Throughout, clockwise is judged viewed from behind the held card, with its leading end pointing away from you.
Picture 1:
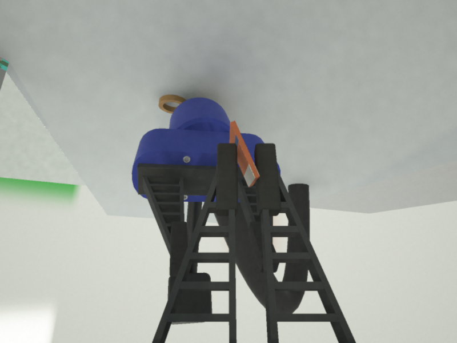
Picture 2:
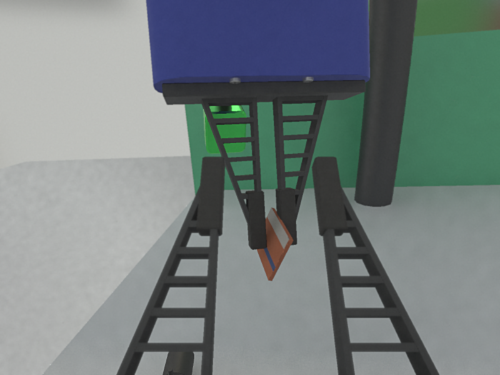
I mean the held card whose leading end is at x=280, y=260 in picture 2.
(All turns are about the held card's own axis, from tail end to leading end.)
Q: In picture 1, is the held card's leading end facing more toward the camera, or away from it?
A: away

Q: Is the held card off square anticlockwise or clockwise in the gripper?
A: anticlockwise

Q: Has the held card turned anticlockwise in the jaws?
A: yes
